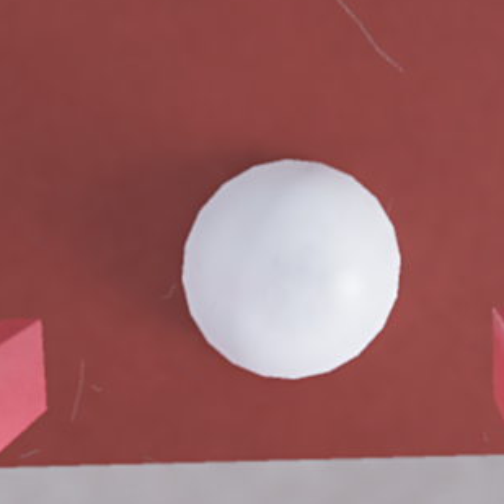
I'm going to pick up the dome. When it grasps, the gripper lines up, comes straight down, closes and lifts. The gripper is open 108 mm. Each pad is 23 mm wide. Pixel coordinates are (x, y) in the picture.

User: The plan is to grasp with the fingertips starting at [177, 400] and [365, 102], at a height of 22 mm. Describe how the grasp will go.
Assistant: It slips out of the fingers as they lift.
